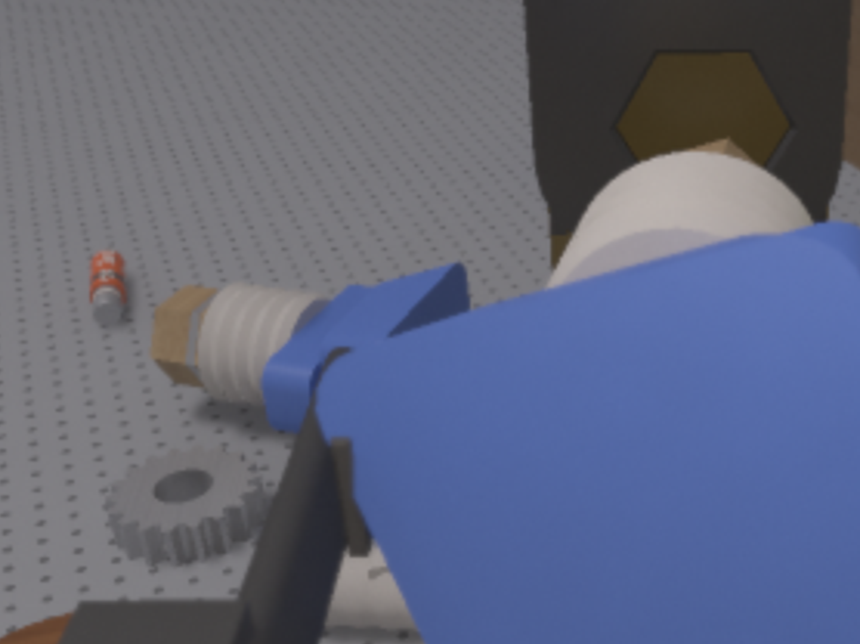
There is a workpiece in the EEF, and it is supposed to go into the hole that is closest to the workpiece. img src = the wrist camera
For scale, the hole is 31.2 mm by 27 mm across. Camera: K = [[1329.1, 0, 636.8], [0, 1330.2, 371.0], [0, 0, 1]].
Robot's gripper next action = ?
Tilt the workpiece's back end 5.7° right and 4.9° away from the camera, pivoting on its tip. Roll it 18.2° clockwise, as seen from its back end. Move the workpiece 0.5 cm towards the camera. Then guide it straight in.

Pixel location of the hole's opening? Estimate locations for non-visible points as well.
(703, 130)

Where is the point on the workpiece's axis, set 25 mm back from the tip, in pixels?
(691, 284)

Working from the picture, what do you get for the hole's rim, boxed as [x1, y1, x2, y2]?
[620, 55, 786, 201]

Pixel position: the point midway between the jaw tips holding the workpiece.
(644, 398)

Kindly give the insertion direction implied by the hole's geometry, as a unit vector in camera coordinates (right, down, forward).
[0.04, -0.51, 0.86]

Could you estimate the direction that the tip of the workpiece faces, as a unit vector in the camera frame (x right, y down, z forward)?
[0.14, -0.43, 0.89]

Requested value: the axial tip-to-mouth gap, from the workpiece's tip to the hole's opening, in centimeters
2.9

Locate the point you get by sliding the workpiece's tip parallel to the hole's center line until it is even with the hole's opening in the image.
(706, 159)
